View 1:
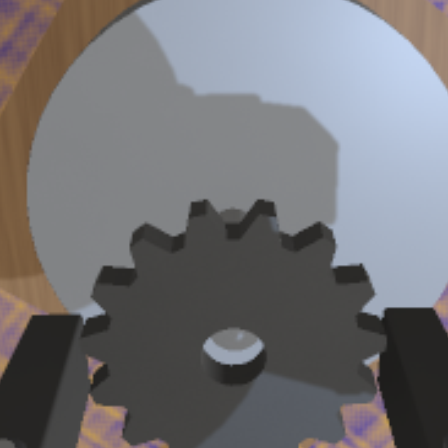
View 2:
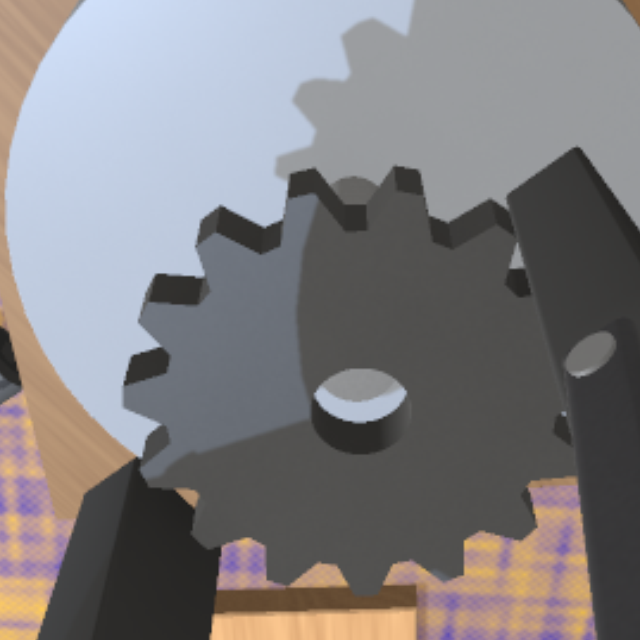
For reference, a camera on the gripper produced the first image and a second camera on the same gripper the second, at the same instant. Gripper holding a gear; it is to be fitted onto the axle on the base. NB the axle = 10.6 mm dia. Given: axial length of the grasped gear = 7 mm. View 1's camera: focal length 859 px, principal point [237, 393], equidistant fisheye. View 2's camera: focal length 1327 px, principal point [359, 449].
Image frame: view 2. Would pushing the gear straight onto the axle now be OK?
Yes. It's lined up and straight, so slide it straight on.
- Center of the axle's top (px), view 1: [235, 327]
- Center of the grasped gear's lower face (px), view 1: [233, 337]
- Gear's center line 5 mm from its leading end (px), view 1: [233, 351]
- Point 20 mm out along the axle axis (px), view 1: [236, 383]
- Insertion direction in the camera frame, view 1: [-0.01, -0.55, 0.83]
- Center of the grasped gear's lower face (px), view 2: [360, 380]
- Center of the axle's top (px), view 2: [356, 365]
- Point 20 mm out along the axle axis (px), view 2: [358, 453]
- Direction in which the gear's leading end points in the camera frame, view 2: [-0.01, -0.55, 0.83]
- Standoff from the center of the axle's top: 4.1 mm
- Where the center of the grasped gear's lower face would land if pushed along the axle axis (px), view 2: [359, 364]
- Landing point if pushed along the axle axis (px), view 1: [232, 327]
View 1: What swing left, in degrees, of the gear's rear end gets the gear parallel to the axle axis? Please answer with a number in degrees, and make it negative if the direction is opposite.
0
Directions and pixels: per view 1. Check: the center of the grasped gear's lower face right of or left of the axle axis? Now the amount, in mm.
0.4 mm left
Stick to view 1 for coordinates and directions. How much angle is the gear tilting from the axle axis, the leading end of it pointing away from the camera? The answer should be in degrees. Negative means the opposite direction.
0
